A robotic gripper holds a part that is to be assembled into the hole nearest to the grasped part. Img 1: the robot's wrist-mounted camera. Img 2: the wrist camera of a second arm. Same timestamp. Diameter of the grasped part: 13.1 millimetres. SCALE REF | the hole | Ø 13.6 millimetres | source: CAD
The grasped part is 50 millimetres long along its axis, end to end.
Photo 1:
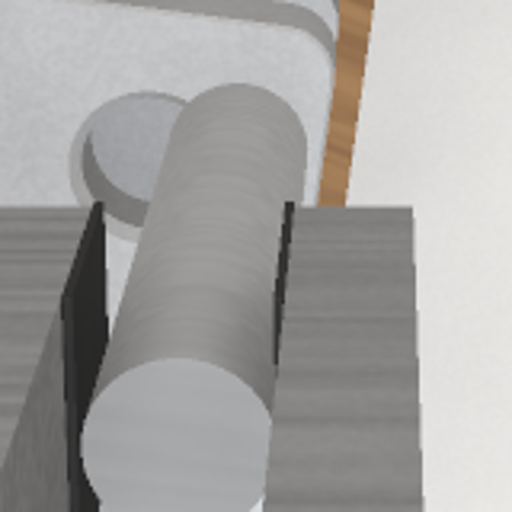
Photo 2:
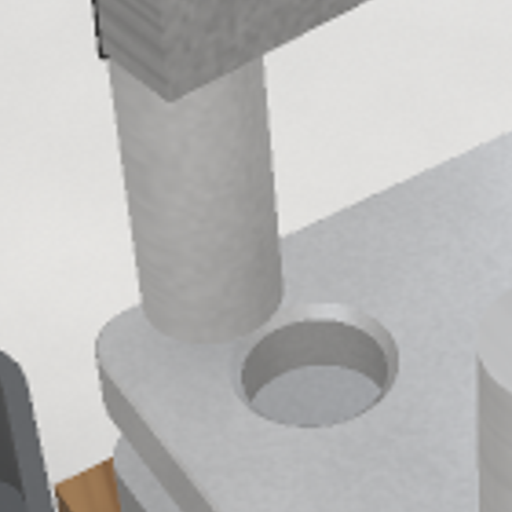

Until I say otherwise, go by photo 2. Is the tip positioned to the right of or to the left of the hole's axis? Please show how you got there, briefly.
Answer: Tip at [212, 292], hole at [314, 363]
Gap along the axis ≈ 5.4 mm
Pushed straight in, it lands at [217, 334]
Its miss has a component of 93.6 px left
Scale that way ≈ 10.78 px/mm
Offset = 93.6 / 10.78 = 8.7 mm
=> left
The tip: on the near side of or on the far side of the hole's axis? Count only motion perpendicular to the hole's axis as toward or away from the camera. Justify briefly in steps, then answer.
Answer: Photo 2: tip at [212, 292], hole at [314, 363]
Photo 1: tip at [238, 149], hole at [149, 168]
Let g be the gap along the axis, d the offset away from photo 2's camera, and s the offset to the right in photo 2
s ≈ -8.7 mm
In photo 2 it looks 7.2 mm out along the axis: 0.69 g + 0.72 d + 0.02 s = 7.2
In photo 1 it looks 7.5 mm across the axis (right is positive): 0.96 d - 0.29 s = 7.5
Solving: g = 5.3 mm, d = 5.2 mm
=> far side
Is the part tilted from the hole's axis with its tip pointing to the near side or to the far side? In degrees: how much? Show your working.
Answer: If it were straight, the part would be seen about 46° from end-on
It's seen about 46° from end-on
Its tail end leans 46 - 46 = 0°
=> 0°
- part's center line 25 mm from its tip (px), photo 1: [214, 272]
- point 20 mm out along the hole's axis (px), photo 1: [120, 262]
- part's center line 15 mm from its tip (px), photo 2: [198, 171]
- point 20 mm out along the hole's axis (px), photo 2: [301, 202]
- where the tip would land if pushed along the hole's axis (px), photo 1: [242, 127]
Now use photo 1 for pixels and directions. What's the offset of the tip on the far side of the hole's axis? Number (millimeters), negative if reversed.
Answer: -6.4
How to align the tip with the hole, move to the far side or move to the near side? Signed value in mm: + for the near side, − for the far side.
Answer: -6.4
